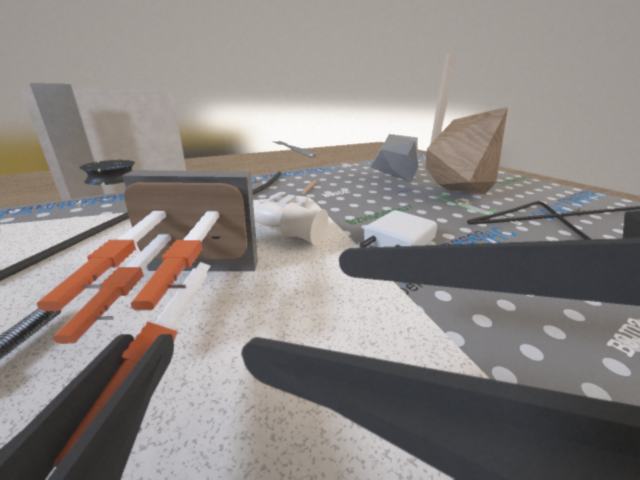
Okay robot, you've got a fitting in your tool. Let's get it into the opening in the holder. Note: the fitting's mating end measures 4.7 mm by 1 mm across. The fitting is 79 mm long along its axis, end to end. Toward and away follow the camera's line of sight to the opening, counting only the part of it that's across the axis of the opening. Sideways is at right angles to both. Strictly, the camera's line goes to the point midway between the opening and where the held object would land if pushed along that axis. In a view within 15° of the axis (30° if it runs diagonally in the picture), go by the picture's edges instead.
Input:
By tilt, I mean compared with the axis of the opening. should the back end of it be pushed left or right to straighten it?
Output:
right

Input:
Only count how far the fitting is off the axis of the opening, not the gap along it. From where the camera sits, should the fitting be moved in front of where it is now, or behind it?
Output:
behind

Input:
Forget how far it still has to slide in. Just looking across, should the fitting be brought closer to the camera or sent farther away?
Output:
farther away

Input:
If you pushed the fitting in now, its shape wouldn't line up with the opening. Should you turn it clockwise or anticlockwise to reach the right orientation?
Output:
Turn it anticlockwise.

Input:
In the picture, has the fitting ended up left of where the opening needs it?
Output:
No

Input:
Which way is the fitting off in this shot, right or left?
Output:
It's off to the right.
